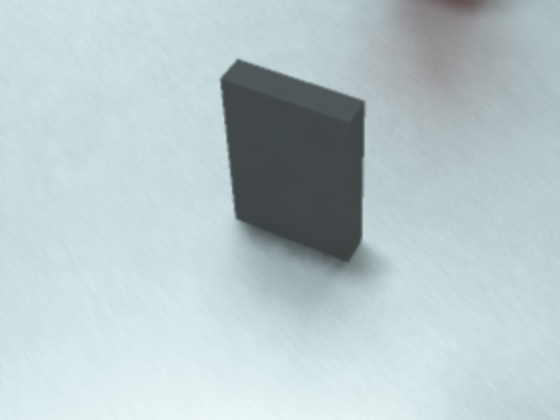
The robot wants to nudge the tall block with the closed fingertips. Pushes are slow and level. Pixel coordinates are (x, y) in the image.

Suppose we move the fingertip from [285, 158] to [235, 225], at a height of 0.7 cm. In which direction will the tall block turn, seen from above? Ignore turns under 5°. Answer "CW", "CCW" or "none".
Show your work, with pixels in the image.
In the image, it goes mostly down.
The center of mass is at [295, 164]. Projected to the push's height, it's at [297, 219].
The push's line passes left of the center of mass.
Pushing down, left of the center of mass, turns it counterclockwise.
Answer: CCW
